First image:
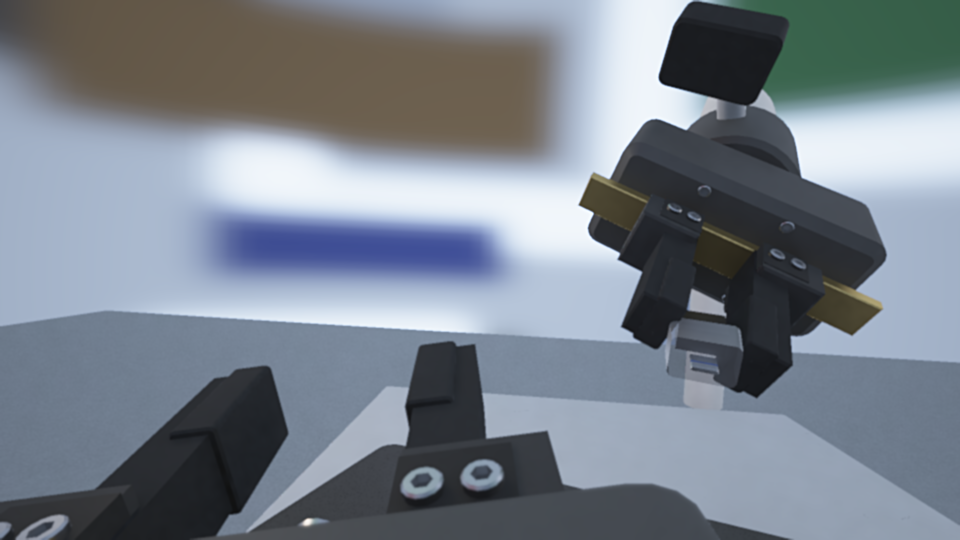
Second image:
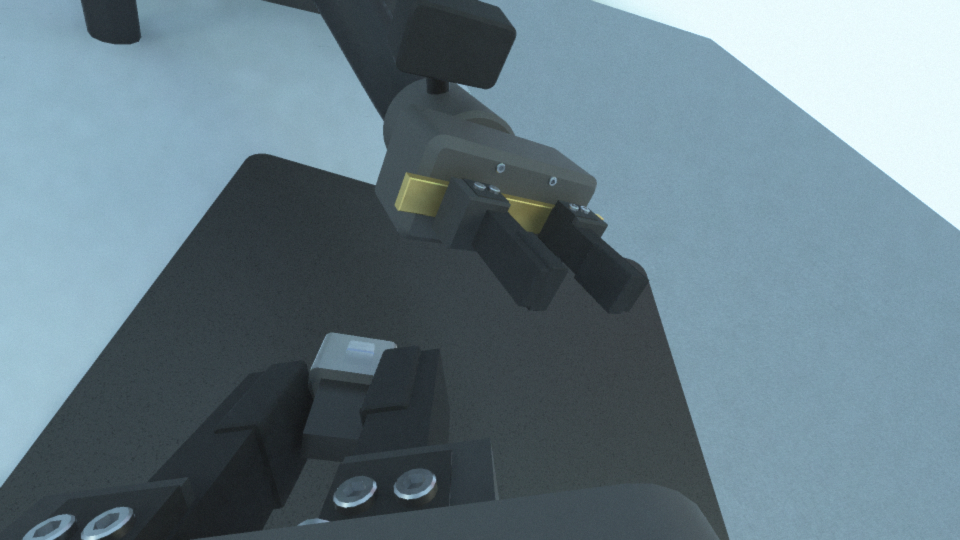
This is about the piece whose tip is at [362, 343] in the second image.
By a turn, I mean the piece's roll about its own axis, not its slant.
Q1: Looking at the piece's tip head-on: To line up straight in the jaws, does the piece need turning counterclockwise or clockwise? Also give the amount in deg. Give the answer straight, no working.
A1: Clockwise, 21°

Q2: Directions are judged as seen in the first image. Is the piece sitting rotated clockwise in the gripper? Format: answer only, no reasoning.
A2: No

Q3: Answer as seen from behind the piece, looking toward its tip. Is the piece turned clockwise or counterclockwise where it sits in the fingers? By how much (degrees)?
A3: Clockwise, 21°
